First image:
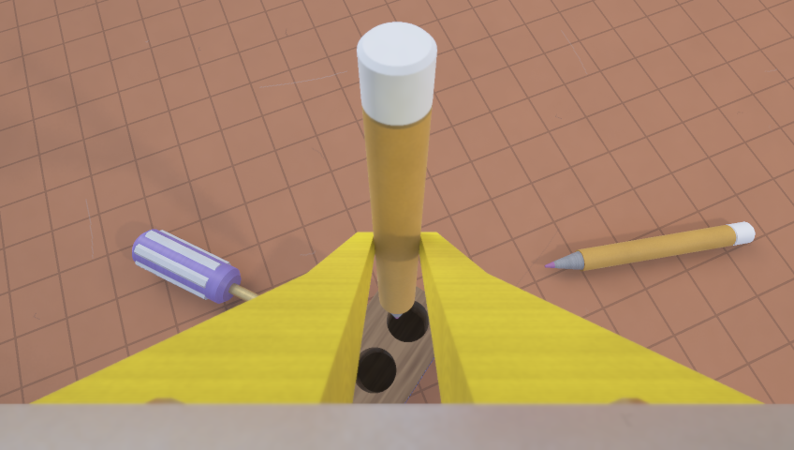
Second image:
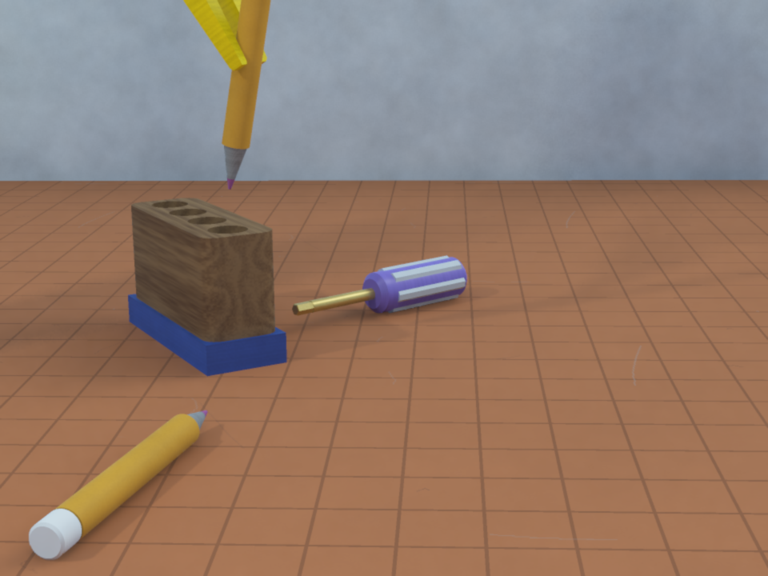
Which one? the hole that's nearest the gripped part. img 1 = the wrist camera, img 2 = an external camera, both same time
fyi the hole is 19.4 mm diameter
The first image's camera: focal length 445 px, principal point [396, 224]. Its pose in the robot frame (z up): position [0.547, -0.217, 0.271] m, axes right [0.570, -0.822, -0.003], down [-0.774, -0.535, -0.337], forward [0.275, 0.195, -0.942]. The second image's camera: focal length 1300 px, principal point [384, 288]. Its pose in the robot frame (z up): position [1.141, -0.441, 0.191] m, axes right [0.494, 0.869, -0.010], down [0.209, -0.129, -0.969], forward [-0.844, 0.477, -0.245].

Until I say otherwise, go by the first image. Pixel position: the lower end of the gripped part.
[396, 317]
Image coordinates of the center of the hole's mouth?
[407, 320]
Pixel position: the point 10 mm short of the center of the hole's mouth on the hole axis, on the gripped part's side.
[408, 317]
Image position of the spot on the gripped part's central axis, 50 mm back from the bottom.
[396, 263]
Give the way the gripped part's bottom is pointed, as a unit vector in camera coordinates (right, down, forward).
[0.00, 0.52, 0.85]
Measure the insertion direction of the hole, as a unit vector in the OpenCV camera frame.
[0.00, 0.34, 0.94]
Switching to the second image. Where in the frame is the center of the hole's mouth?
[227, 229]
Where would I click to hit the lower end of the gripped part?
[229, 189]
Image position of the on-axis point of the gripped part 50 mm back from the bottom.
[243, 87]
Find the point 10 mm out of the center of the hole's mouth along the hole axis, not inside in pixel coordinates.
[226, 209]
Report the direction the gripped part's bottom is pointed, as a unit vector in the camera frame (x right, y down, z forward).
[-0.17, 0.93, 0.33]
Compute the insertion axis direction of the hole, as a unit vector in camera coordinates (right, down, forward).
[0.01, 0.97, 0.25]
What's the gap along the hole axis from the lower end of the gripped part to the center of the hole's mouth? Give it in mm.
18.8 mm
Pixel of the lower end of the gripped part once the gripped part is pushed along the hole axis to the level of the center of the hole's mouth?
[231, 227]
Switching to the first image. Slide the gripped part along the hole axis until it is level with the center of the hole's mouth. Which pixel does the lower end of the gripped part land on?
[397, 323]
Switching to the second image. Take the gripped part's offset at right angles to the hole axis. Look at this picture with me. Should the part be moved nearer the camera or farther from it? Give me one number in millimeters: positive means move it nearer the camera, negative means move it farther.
+4.7 mm
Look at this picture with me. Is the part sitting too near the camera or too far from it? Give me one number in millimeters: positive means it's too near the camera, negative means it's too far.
-4.7 mm
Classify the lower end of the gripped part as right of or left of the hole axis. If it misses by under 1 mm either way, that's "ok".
Right
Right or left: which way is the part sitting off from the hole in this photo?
right
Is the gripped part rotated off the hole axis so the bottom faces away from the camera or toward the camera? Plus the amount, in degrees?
Away, 7°
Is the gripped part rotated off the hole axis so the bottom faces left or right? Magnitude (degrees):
Left, 10°
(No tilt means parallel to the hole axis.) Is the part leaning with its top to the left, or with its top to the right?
Top to the right
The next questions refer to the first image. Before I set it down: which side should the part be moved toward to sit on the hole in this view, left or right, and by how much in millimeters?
Right, 4.9 millimeters
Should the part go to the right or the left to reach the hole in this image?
The right
